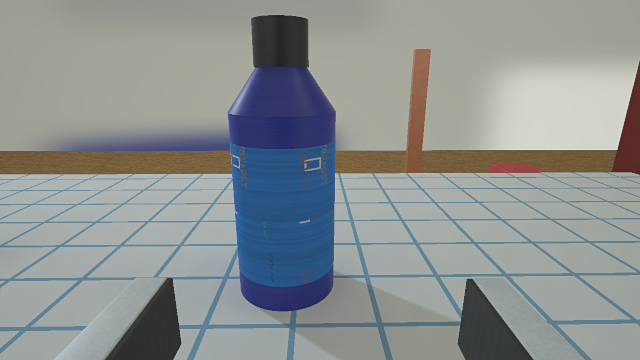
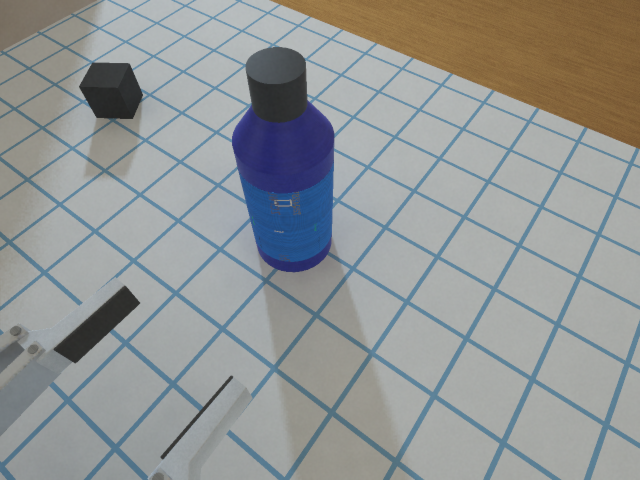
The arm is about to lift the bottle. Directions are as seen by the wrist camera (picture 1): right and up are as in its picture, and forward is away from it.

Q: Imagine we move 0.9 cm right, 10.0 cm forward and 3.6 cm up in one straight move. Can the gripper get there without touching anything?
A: No.
